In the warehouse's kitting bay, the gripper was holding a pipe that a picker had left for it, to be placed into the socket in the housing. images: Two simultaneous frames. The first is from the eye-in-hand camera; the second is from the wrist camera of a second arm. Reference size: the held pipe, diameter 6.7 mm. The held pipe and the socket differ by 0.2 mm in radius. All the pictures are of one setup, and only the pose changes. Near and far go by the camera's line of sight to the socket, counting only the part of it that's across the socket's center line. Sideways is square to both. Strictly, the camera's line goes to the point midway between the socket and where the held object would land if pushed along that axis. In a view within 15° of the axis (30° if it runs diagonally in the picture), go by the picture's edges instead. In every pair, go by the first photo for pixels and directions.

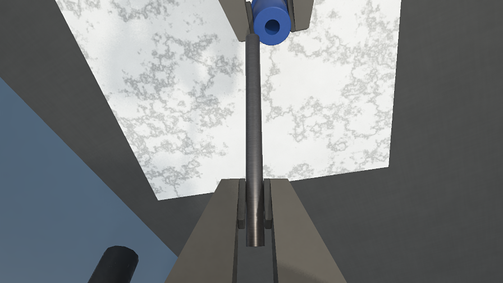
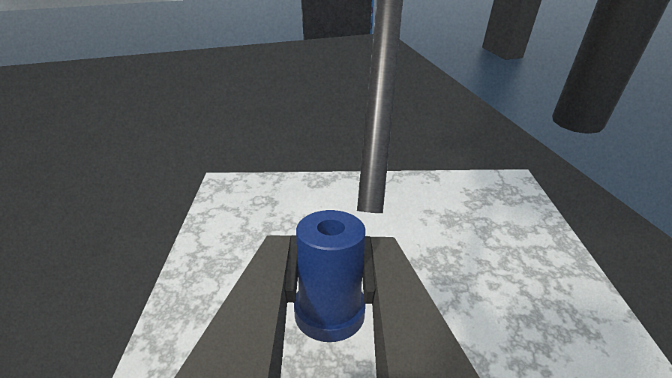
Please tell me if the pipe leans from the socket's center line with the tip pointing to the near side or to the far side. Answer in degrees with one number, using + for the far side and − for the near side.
-29
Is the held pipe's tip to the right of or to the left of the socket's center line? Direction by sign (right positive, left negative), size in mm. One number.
-9.6
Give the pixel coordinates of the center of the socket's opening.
(272, 27)
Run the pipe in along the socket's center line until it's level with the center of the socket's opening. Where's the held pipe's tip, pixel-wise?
(252, 35)

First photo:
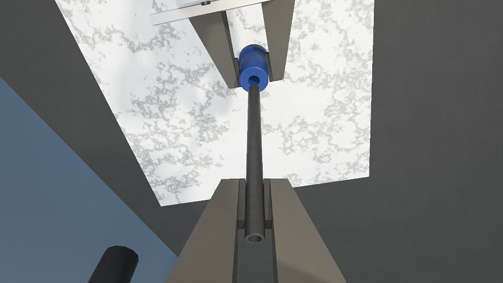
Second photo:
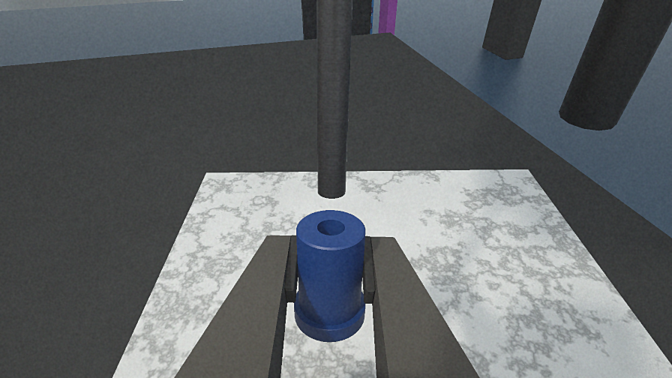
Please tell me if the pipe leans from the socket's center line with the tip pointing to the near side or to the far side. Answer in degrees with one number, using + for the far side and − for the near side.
0
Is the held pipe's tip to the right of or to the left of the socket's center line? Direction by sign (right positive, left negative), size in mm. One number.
0.0
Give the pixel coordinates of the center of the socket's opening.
(253, 80)
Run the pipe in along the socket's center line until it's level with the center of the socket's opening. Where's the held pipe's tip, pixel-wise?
(253, 80)

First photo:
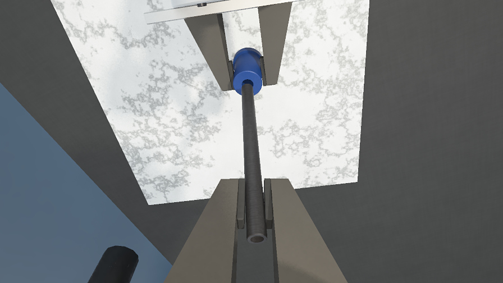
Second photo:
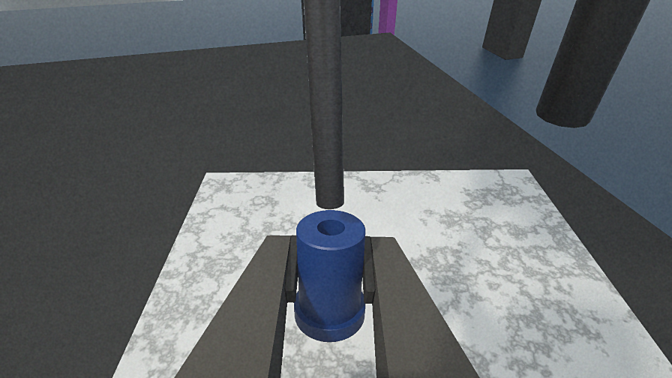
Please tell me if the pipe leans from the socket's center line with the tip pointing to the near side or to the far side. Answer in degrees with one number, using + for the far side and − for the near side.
-1
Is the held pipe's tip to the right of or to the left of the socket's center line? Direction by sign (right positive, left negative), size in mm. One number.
-0.1
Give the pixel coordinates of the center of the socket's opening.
(247, 84)
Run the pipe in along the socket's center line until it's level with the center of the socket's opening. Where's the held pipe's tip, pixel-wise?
(247, 81)

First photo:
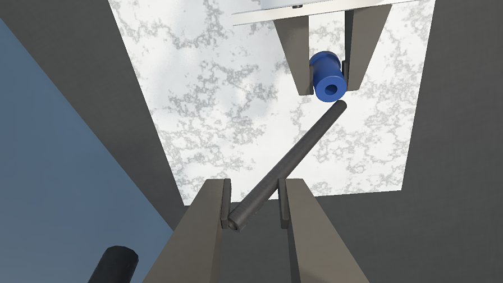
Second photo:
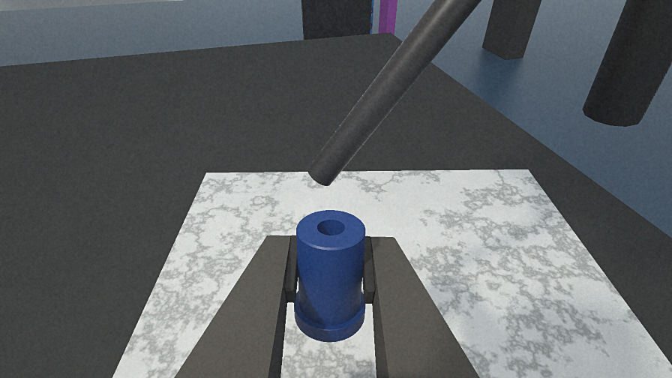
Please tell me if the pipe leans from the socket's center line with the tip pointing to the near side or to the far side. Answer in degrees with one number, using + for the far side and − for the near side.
18
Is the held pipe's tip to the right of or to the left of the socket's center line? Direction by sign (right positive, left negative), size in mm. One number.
2.3
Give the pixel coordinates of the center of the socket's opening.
(331, 89)
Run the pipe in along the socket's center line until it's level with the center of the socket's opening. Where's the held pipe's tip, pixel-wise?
(336, 91)

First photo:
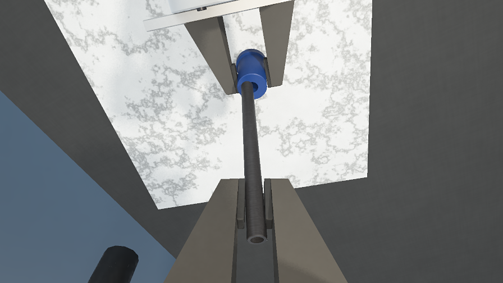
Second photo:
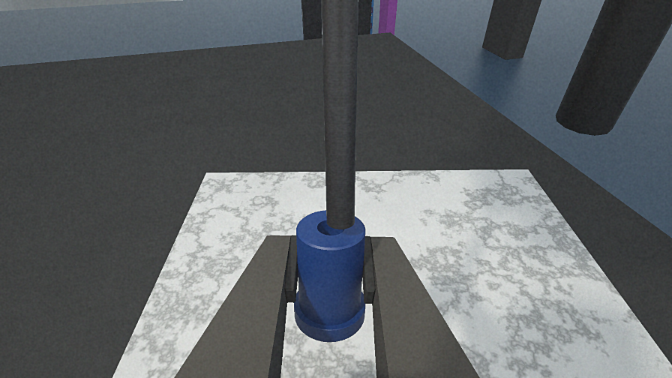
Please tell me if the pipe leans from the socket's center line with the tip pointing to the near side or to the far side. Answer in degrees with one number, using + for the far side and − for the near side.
-1
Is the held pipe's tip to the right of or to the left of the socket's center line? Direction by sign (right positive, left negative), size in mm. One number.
-2.9
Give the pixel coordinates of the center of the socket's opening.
(252, 87)
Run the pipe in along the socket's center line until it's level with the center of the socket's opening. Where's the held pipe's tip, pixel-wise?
(247, 82)

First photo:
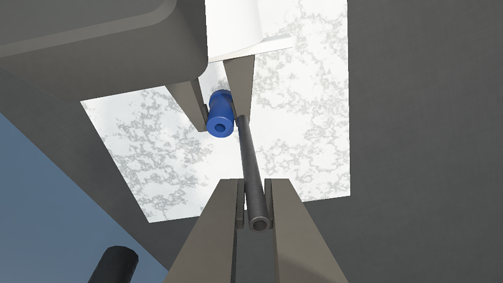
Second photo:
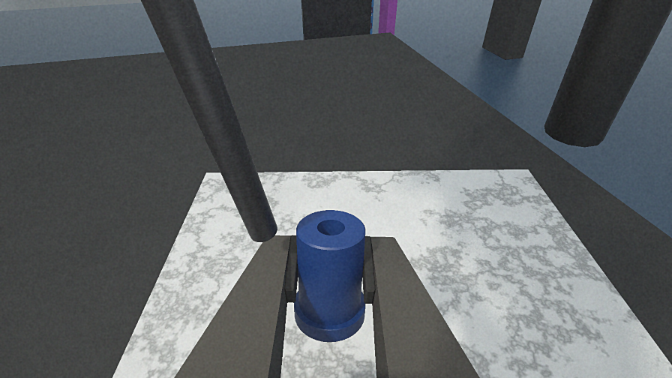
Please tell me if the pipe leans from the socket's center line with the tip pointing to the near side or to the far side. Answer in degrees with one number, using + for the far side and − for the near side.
17
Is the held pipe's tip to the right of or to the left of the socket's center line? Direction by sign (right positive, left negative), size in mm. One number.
13.4
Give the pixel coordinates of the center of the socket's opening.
(220, 128)
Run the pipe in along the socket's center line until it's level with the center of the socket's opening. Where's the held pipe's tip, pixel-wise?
(242, 117)
